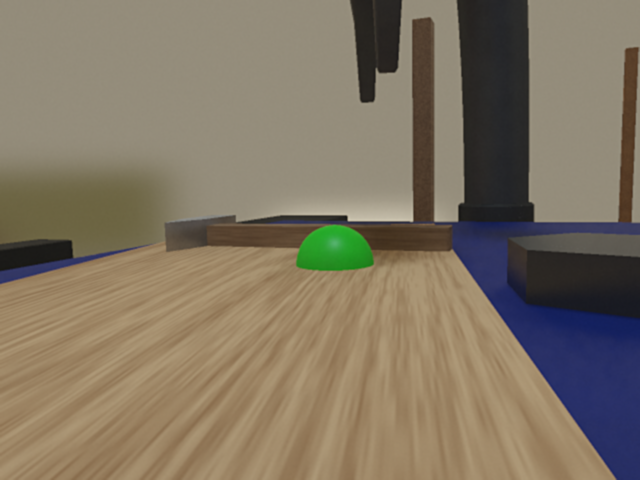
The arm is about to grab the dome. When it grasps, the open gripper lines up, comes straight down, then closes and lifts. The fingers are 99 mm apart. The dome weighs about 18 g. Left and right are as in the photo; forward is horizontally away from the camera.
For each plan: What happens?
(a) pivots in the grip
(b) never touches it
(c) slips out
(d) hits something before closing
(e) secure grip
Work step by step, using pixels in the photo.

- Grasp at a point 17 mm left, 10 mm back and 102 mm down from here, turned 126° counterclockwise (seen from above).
Open fingertips: (286, 266) and (408, 249)
Their height above the table: 4 mm
Way in: clear.
The fingers overlap it by 20 mm from their tips.
Width at the pads: 46 mm
Once gripped, the pads press on it about 15° from head-on.
Weight: about 18 g
Center of mass: (334, 249), 6 mm horizontally from the middle of where it's gripped
The pads can hold that.
Answer: e
